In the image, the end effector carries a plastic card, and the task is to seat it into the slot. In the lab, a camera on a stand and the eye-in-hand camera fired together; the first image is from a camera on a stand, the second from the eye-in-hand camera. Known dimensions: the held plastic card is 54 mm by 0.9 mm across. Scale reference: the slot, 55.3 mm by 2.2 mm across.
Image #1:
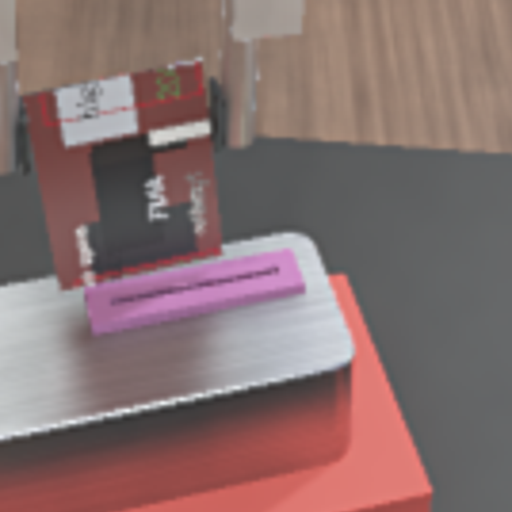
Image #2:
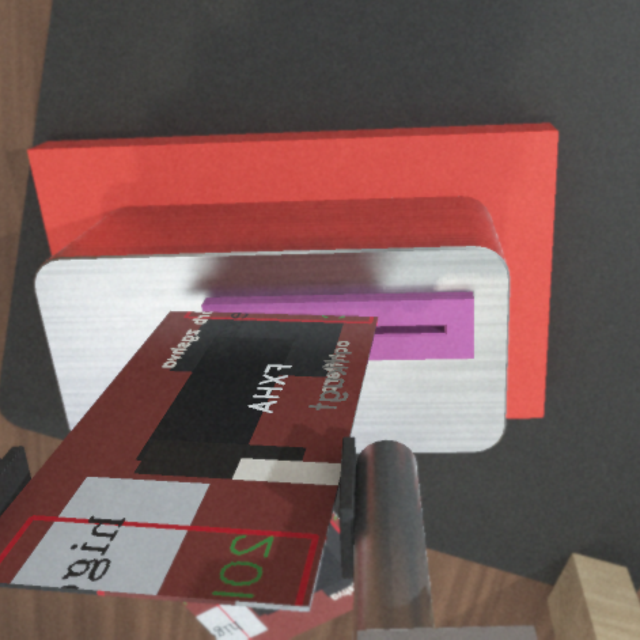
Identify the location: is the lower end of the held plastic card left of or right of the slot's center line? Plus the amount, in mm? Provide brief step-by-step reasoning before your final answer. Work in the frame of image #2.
Leading end at (272,314), slot at (338,332)
Gap along the axis ≈ 3.2 mm
Pushed straight in, it lands at (274,309)
Its miss has a component of 67.2 px left
Scale that way ≈ 3.87 px/mm
Offset = 67.2 / 3.87 = 17.4 mm
=> 17.4 mm left

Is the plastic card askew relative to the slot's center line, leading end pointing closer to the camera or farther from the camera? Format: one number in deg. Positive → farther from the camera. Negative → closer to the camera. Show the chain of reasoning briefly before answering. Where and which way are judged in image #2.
If it were straight, the plastic card would be seen about 28° from end-on
It's seen about 32° from end-on
Its rear end leans 32 - 28 = 4° farther from the camera, so its leading end points closer to the camera
=> -4

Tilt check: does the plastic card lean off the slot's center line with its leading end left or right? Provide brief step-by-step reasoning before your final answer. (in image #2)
Leading end at (272,314)
50 mm back along its center line: (207,438)
If it were straight, that would be at (223,430)
The difference has a component of 13.6 px left
At about 5.35 px/mm, that's 13.6 / 5.35 = 2.5 mm
Its rear end leans asin(2.5 / 50) = 3° that way, so its leading end points right
=> Right

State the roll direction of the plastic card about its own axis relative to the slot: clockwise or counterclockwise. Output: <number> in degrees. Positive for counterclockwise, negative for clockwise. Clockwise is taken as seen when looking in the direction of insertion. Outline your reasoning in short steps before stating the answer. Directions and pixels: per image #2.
Across its leading end, its midline runs from (175,312) to (372,317)
Matched to the slot, that would run from (176,313) to (372,316)
So it's rolled about 1° clockwise
=> -1

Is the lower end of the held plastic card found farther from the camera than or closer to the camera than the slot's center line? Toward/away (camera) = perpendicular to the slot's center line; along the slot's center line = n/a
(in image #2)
Closer

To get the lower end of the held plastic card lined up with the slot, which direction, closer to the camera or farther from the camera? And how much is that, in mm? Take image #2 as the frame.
0.8 mm farther

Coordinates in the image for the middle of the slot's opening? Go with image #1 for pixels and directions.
(194,285)

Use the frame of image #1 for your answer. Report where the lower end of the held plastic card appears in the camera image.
(142,273)

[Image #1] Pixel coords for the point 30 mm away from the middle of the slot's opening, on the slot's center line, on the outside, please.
(192,217)

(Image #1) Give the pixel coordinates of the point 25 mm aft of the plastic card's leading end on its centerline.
(134,219)

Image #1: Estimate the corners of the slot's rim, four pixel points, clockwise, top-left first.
(110,298), (275,267), (276,271), (112,303)

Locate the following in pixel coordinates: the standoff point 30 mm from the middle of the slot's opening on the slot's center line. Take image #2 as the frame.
(324,394)

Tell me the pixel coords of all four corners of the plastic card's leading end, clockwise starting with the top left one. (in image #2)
(175,310), (372,316), (372,319), (176,313)

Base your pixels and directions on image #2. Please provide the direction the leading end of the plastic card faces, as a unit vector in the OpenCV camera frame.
[0.12, -0.41, 0.90]

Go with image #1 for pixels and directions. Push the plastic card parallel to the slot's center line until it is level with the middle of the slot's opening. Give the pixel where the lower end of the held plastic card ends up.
(142,279)
